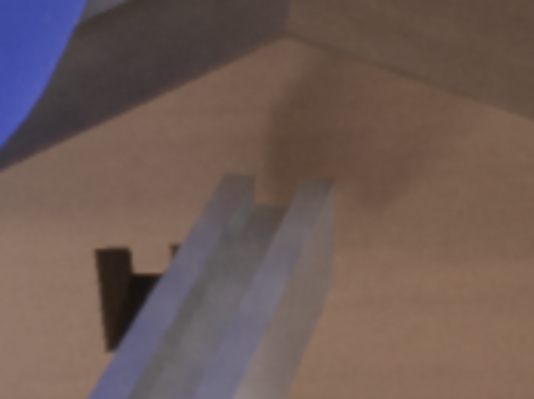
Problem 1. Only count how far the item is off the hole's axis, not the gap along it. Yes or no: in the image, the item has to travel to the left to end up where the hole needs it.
Yes
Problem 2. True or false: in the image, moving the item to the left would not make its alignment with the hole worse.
True
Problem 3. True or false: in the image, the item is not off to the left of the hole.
True
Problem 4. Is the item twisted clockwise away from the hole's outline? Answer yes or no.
Yes
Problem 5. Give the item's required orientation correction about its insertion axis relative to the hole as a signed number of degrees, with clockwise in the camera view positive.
-4°
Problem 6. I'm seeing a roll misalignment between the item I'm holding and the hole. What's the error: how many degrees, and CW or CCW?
4° CW
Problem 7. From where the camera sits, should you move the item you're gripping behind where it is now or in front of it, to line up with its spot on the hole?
Behind
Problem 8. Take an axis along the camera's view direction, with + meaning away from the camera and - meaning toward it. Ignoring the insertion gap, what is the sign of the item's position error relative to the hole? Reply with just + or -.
-
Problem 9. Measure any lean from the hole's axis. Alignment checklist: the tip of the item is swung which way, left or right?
right
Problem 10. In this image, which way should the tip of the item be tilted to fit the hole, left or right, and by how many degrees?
Left, 7 degrees
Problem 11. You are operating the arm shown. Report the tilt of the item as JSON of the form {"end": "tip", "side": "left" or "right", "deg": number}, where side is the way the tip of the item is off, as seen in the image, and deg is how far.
{"end": "tip", "side": "right", "deg": 7}
